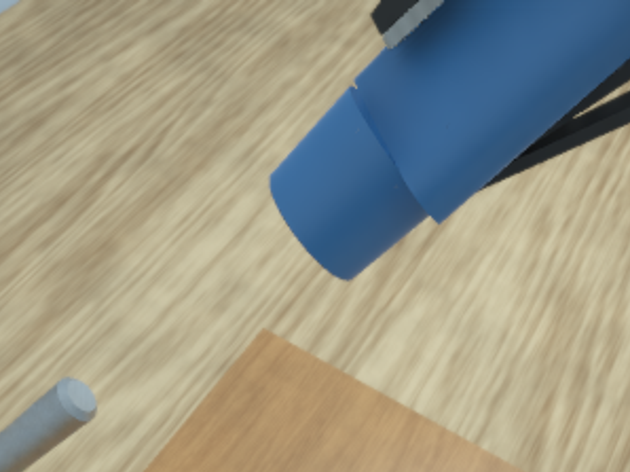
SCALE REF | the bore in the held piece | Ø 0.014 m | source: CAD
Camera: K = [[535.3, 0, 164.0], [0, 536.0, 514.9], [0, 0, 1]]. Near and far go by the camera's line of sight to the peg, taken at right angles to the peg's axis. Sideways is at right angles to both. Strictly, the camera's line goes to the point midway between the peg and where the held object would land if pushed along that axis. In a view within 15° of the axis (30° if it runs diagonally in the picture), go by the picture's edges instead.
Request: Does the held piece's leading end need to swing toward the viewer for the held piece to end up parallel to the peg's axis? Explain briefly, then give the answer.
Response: If it were straight, the held piece would be seen about 79° from end-on
It's seen about 76° from end-on
Its back end leans 79 - 76 = 3° toward the viewer, so its leading end points away from the viewer
Answer: yes
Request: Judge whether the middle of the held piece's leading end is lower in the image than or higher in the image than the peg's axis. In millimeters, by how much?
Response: lower, 2.6 mm
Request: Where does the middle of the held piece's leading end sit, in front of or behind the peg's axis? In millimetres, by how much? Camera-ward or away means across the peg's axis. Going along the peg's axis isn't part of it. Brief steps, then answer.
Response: Leading end at x=312, y=227, peg at x=81, y=395
Gap along the axis ≈ 70.4 mm
Pushed straight on, it lands at x=79, y=410
Its miss has a component of 11.2 px toward the viewer
Scale that way ≈ 2.35 px/mm
Offset = 11.2 / 2.35 = 4.8 mm
Answer: in front, 4.8 mm
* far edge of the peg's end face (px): x=90, y=389
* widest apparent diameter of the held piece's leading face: 133 px
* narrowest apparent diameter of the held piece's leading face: 36 px
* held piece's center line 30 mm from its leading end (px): x=477, y=70
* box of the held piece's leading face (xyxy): [268, 173, 352, 281]
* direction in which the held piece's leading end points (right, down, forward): [-0.62, 0.41, 0.67]
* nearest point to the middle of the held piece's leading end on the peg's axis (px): x=309, y=211
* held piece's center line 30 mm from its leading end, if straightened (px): x=488, y=90
